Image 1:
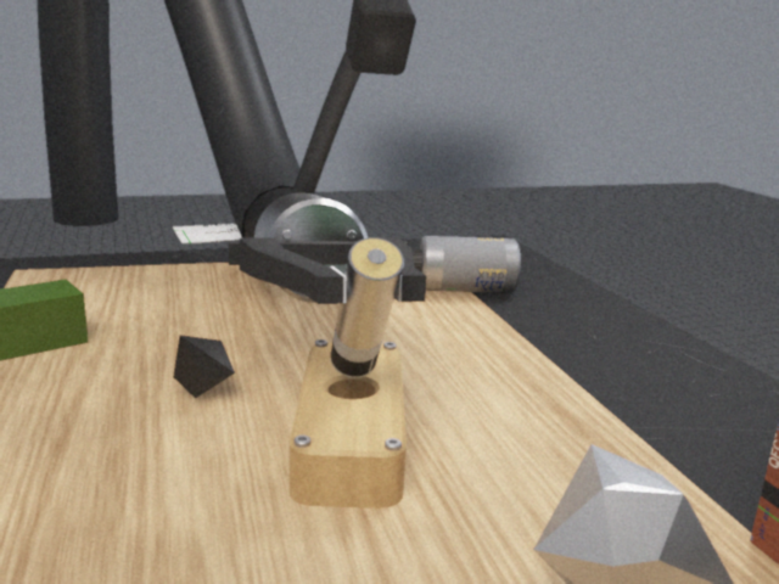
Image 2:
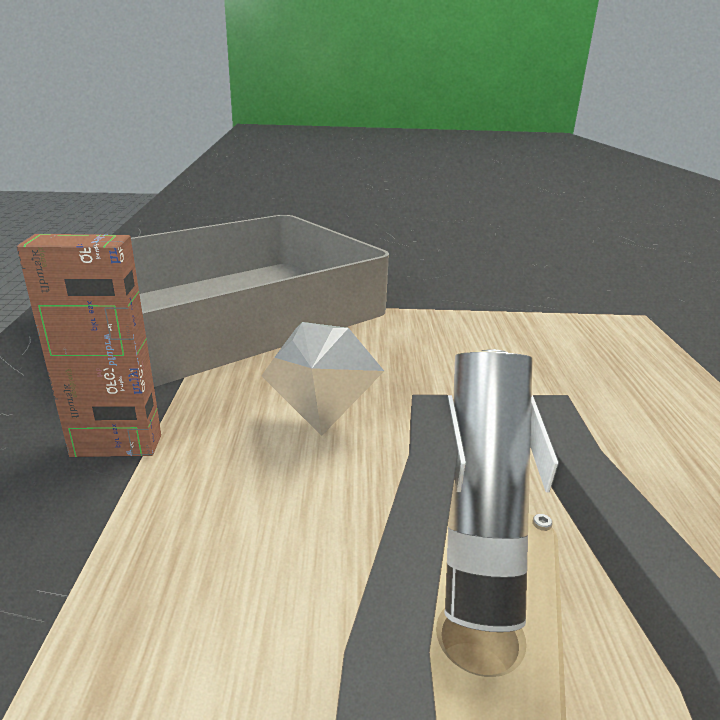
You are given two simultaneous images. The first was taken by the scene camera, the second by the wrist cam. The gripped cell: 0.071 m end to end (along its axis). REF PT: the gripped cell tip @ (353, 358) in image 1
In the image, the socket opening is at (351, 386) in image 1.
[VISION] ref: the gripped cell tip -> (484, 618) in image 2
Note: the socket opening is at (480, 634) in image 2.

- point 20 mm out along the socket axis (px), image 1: (353, 345)
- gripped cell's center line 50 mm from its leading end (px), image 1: (369, 290)
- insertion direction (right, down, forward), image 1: [-0.05, 0.94, 0.32]
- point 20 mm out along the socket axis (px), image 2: (490, 584)
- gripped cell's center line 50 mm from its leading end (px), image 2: (490, 428)
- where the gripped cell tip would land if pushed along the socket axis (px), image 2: (478, 647)
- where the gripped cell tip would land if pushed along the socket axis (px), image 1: (352, 382)

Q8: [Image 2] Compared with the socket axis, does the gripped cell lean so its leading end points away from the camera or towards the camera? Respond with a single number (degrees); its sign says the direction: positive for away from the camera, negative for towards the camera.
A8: -33

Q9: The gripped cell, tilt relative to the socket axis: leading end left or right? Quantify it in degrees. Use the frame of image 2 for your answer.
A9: right, 9°

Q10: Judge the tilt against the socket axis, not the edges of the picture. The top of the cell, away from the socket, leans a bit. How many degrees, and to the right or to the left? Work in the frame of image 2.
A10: 9° to the left

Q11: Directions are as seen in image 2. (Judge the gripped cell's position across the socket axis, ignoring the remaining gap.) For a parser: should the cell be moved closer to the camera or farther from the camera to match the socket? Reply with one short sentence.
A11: It should be moved farther from the camera.

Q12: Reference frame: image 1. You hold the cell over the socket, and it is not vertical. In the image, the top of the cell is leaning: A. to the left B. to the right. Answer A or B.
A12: B

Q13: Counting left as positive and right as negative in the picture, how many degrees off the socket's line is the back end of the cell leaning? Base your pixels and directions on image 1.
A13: -6°
